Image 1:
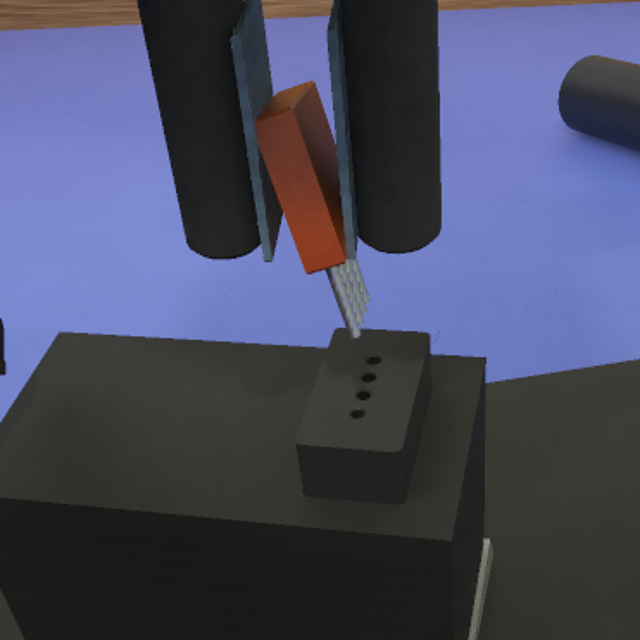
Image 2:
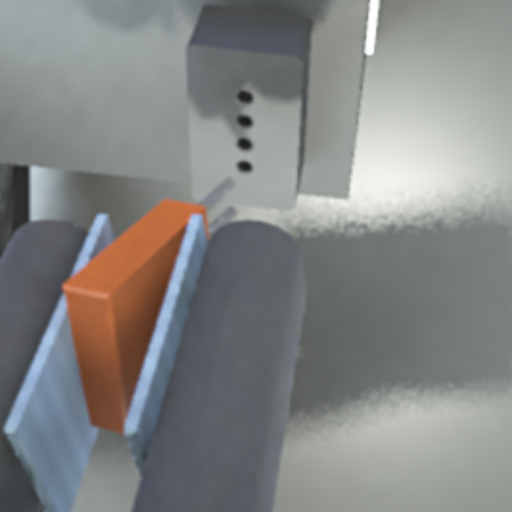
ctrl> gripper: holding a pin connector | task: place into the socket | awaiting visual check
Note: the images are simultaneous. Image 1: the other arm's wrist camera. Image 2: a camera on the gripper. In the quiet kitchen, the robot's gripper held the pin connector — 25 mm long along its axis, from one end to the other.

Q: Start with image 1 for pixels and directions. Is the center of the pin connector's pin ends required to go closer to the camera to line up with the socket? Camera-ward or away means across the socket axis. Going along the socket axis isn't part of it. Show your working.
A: Image 1: tip at (360, 318), socket at (365, 385)
Image 2: tip at (233, 225), socket at (244, 133)
Let g be the gap along the axis, d the offset away from image 1's camera, and s the offset to the right in image 1
s ≈ 0.1 mm
In image 1 it looks 7.7 mm out along the axis: 0.78 g + 0.63 d = 7.7
In image 2 it looks 10.1 mm out along the axis: 0.64 g - 0.69 d - 0.33 s = 10.1
Solving: g = 12.4 mm, d = -3.2 mm
Final answer: no

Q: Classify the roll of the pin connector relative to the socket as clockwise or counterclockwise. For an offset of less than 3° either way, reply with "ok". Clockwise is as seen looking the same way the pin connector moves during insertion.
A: counterclockwise

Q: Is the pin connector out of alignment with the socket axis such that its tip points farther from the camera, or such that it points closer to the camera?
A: closer

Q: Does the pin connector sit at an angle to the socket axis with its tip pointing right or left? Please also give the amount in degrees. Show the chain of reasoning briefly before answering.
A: Tip at (360, 318)
20 mm back along its center line: (300, 148)
If it were straight, that would be at (346, 156)
The difference has a component of 45.5 px left
At about 9.62 px/mm, that's 45.5 / 9.62 = 4.7 mm
Its tail end leans asin(4.7 / 20) = 14° that way, so its tip points right
Final answer: right, 14°
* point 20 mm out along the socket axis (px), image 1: (353, 246)
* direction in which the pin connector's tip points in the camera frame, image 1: [0.33, 0.83, 0.45]
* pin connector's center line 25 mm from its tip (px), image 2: (97, 363)
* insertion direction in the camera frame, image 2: [0.03, -0.64, 0.77]
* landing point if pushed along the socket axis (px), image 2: (251, 154)
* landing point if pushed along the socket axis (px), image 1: (367, 401)
